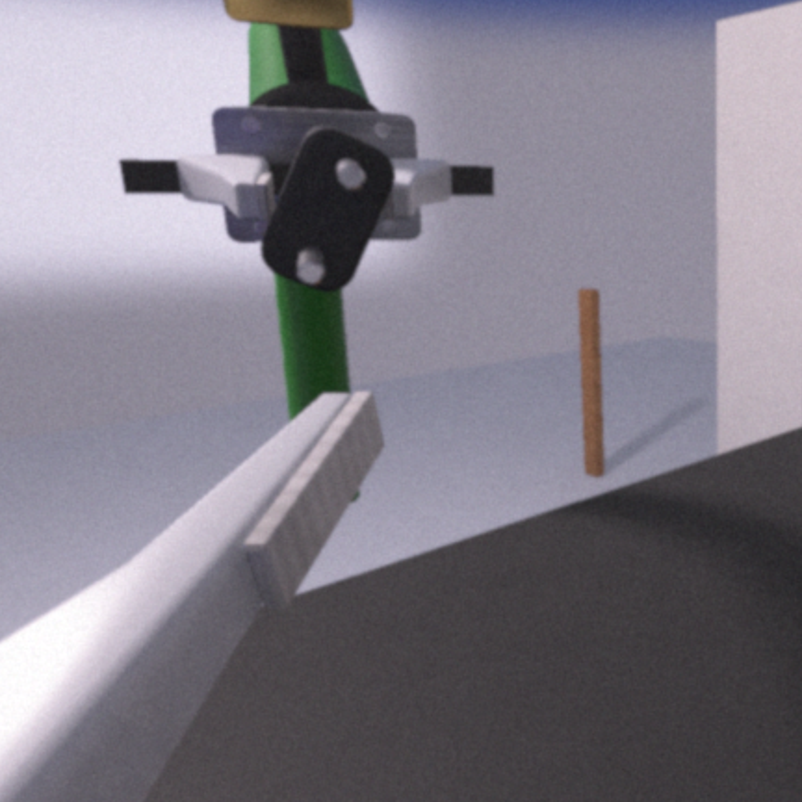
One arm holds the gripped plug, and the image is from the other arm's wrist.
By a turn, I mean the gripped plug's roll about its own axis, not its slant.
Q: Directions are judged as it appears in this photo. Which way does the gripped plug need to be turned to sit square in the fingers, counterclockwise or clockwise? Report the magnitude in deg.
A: 26° counterclockwise
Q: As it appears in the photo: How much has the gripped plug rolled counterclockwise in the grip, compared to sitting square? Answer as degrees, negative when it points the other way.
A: -26
